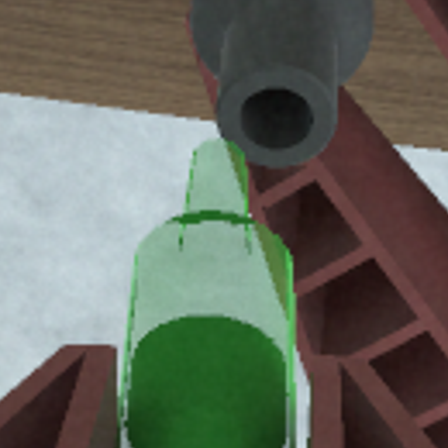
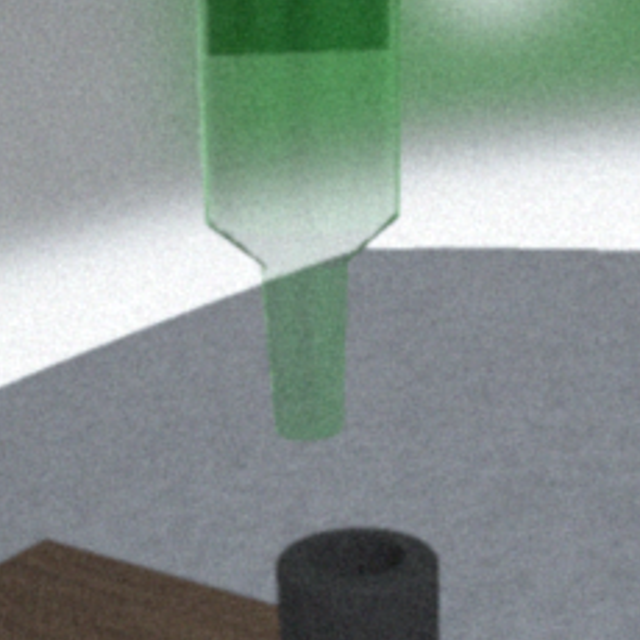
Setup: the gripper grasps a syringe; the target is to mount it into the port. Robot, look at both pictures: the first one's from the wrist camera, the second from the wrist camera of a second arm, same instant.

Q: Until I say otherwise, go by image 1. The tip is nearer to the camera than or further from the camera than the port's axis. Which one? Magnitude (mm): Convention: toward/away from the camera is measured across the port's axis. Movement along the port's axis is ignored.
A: Nearer, 0.5 mm

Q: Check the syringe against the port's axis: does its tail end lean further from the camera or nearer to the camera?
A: Further

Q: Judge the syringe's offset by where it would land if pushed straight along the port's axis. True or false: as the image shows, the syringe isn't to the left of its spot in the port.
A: False

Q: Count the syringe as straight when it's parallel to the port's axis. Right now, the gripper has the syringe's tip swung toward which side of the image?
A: Left

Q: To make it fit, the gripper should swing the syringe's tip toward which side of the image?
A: Right
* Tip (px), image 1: (218,159)
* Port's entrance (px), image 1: (276,119)
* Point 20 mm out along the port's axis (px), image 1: (268,255)
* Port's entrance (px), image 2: (357,555)
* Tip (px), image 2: (309,429)
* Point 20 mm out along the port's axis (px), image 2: (350,263)
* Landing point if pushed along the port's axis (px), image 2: (313,536)
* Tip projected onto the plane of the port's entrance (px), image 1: (224,110)
